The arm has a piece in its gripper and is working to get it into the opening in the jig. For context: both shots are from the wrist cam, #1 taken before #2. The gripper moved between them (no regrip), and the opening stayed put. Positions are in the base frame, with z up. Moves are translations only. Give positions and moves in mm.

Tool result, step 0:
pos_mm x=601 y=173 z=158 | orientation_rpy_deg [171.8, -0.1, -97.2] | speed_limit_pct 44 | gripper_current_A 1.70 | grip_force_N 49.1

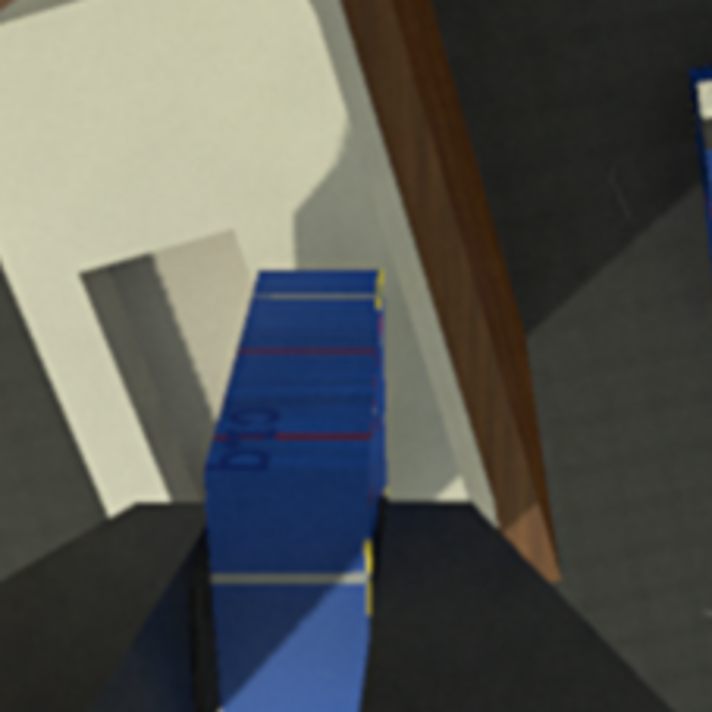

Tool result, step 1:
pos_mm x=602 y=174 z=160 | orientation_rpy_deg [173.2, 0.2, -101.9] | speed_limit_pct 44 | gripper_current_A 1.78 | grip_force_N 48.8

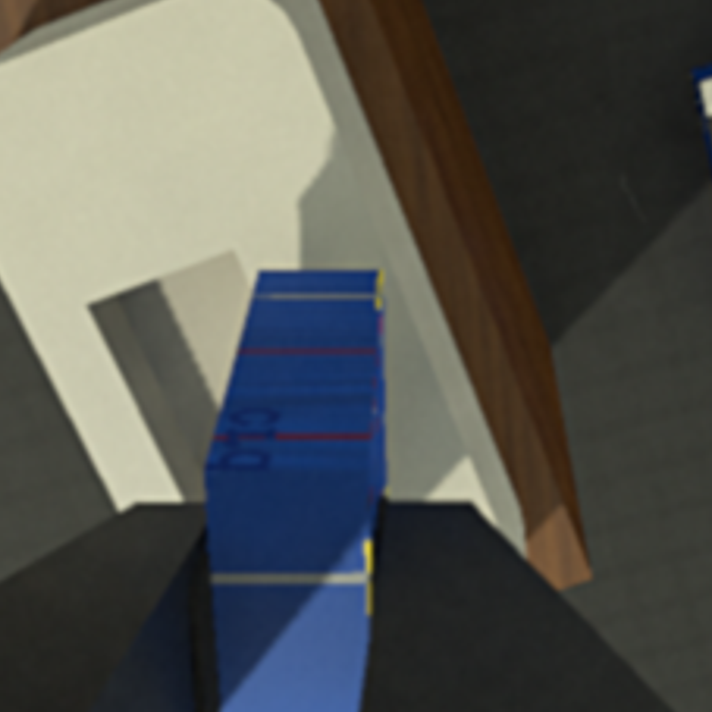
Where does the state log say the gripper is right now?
x=602 y=174 z=160

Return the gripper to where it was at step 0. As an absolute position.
x=601 y=173 z=158
